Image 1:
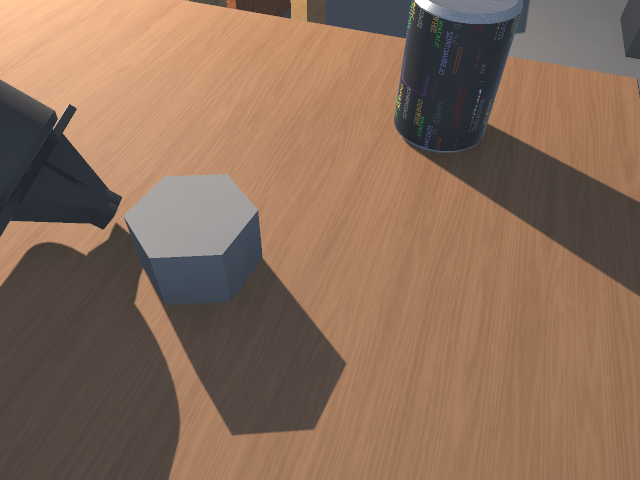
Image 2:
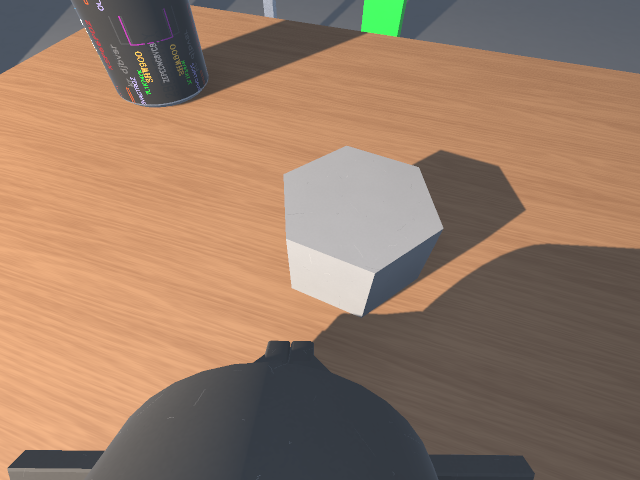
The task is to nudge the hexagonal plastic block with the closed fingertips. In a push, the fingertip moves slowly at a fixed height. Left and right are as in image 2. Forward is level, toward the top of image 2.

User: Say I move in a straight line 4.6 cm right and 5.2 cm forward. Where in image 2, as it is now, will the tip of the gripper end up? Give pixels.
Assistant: [387, 254]

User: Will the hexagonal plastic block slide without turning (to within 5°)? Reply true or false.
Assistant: false

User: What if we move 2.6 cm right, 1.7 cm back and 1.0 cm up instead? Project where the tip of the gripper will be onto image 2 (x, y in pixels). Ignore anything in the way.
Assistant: [360, 400]

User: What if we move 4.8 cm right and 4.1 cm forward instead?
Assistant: [394, 273]
